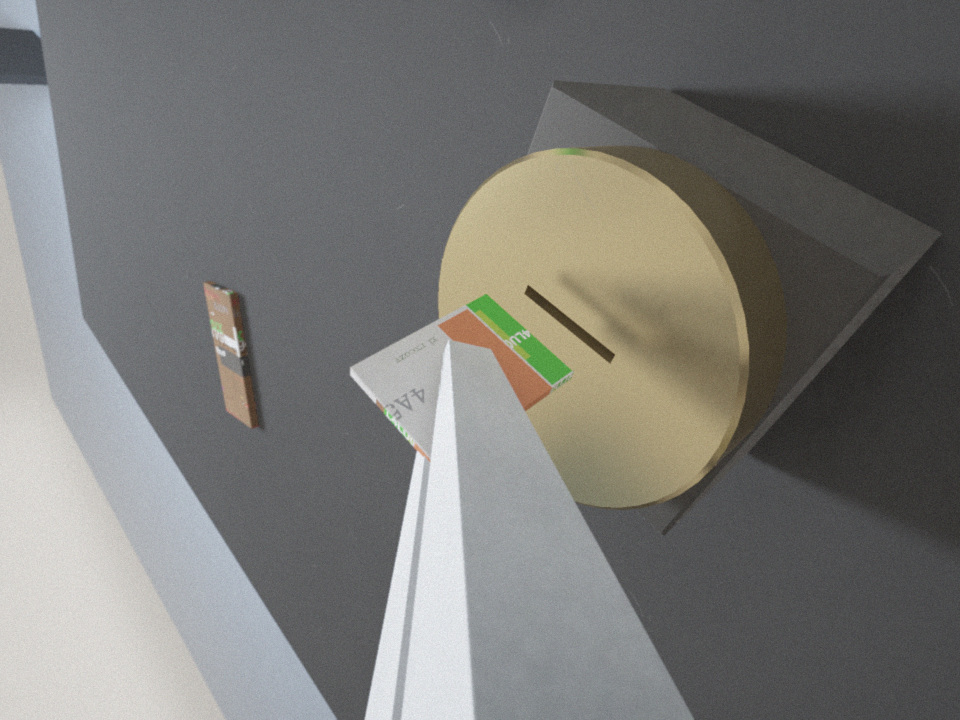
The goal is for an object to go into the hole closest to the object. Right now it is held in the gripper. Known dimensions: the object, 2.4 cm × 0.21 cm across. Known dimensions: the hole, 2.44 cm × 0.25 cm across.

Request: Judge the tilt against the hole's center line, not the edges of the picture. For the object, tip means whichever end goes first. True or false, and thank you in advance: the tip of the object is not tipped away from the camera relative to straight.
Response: True

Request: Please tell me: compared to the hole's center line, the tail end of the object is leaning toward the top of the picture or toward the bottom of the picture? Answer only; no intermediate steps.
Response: down

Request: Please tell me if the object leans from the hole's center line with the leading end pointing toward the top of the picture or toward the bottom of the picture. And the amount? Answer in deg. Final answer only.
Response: up, 9°

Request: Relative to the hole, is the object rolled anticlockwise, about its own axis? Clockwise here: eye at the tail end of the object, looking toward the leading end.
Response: no
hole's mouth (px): [567, 322]
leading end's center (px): [527, 334]
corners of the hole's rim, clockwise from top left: [527, 284], [615, 354], [610, 364], [524, 293]
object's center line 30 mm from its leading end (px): [401, 412]
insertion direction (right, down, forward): [0.69, -0.28, 0.67]
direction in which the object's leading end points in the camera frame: [0.74, -0.45, 0.50]
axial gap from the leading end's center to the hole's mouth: 11.8 mm
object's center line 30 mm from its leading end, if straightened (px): [406, 381]
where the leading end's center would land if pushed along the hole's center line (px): [564, 320]
